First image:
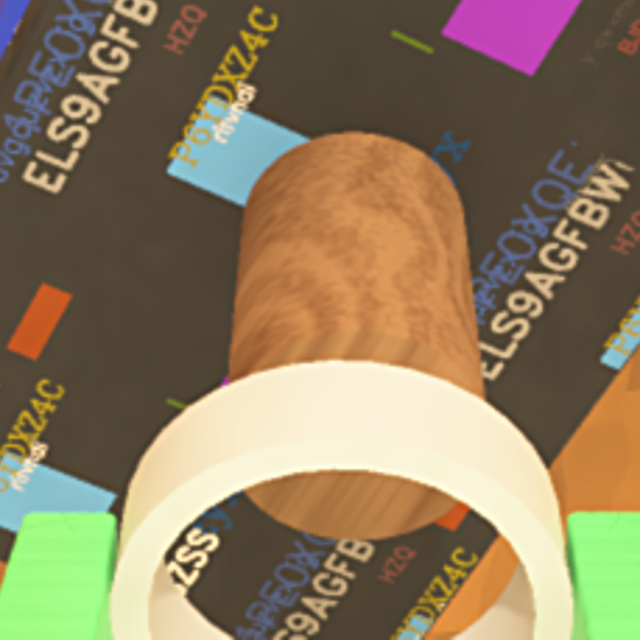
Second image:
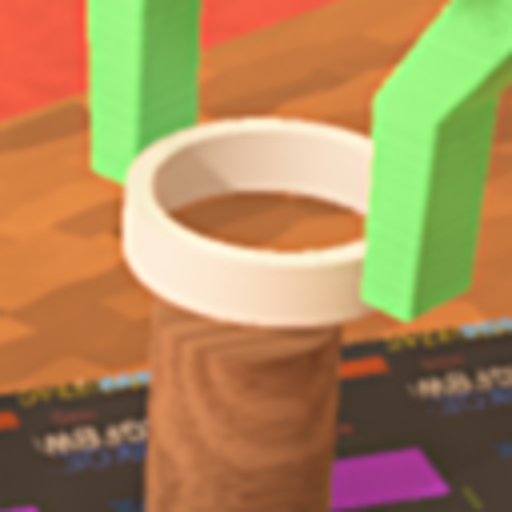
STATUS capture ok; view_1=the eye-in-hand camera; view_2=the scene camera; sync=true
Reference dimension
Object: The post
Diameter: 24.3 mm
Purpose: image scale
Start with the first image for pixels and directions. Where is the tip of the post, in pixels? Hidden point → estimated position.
[356, 438]

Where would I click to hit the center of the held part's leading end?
[341, 533]

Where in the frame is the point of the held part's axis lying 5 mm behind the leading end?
[341, 580]

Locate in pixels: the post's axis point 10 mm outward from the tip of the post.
[357, 525]

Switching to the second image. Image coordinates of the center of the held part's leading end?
[272, 250]

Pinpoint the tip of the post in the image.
[247, 308]

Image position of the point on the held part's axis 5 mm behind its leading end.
[274, 217]

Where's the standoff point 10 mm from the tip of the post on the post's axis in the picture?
[250, 241]

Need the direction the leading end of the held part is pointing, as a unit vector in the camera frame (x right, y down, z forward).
[0.02, 0.90, 0.44]

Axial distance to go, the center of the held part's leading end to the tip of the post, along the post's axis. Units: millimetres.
8.2 mm

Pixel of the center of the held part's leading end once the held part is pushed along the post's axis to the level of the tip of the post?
[270, 305]

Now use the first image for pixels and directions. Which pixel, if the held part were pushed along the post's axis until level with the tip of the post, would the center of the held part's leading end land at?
[341, 462]

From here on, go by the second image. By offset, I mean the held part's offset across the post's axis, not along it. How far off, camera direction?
1.2 mm too far from the camera.

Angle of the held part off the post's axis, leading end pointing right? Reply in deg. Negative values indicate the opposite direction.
0
